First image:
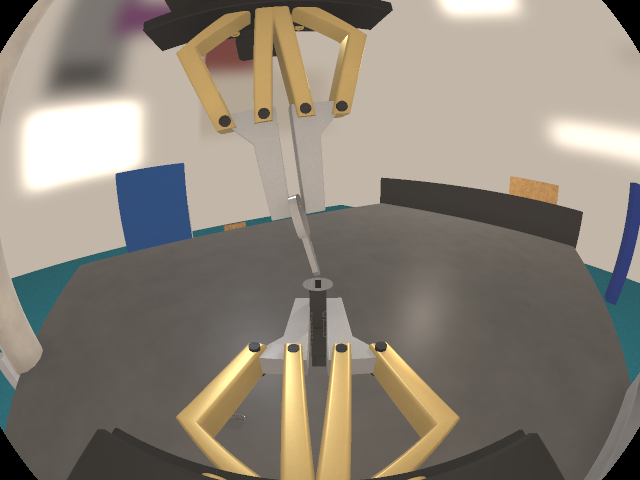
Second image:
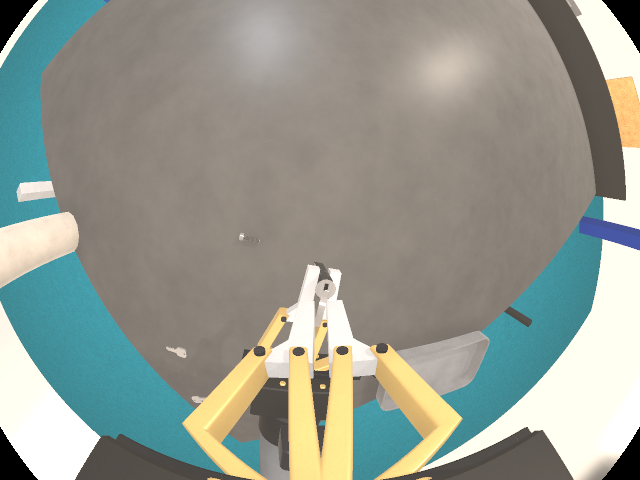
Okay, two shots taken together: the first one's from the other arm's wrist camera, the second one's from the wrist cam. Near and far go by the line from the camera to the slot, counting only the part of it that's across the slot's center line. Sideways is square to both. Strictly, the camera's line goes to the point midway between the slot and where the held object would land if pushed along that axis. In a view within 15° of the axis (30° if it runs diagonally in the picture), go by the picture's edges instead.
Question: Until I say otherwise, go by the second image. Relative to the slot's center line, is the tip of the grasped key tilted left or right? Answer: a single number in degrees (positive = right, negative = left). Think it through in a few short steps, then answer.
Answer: Tip at (326, 292)
30 mm back along its center line: (321, 309)
If it were straight, that would be at (335, 312)
The difference has a component of 12.0 px left
At about 1.83 px/mm, that's 12.0 / 1.83 = 6.6 mm
Its tail end leans asin(6.6 / 30) = 13° that way, so its tip points right
Final answer: 13
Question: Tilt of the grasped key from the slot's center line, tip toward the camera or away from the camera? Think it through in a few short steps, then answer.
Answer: Tip at (326, 292)
30 mm back along its center line: (321, 309)
If it were straight, that would be at (335, 312)
The difference has a component of 7.1 px toward the camera
At about 1.59 px/mm, that's 7.1 / 1.59 = 4.5 mm
Its tail end leans asin(4.5 / 30) = 9° that way, so its tip points away from the camera
Final answer: away
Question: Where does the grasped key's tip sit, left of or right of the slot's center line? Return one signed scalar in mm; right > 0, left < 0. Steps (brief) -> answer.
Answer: Tip at (326, 292), slot at (325, 289)
Gap along the axis ≈ 4.9 mm
Pushed straight in, it lands at (325, 289)
Its miss has a component of 0.0 px left
Scale that way ≈ 1.46 px/mm
Offset = 0.0 / 1.46 = 0.0 mm
Final answer: 0.0
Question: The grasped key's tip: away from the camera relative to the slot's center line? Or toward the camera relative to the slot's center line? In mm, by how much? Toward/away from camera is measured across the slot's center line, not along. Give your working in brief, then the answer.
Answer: The second image: tip at (326, 292), slot at (325, 289)
The first image: tip at (317, 274), slot at (317, 283)
Let g be the gap along the axis, d the offset away from the second image's camera, and s the offset to the right in the second image
s ≈ 0.0 mm
In the second image it looks 1.9 mm out along the axis: 0.4 g + 0.92 d = 1.9
In the first image it looks 4.5 mm out along the axis: 0.9 g - 0.36 d + 0.24 s = 4.5
Solving: g = 5.0 mm, d = -0.1 mm
Final answer: toward, 0.1 mm
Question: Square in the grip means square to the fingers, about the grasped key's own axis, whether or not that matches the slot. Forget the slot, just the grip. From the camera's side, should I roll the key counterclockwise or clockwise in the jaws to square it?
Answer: counterclockwise
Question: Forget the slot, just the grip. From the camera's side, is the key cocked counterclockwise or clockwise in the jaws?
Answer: clockwise
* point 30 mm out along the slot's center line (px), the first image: (316, 221)
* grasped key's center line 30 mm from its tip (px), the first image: (298, 212)
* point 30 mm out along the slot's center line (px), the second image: (334, 308)
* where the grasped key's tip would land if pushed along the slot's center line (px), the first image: (317, 283)
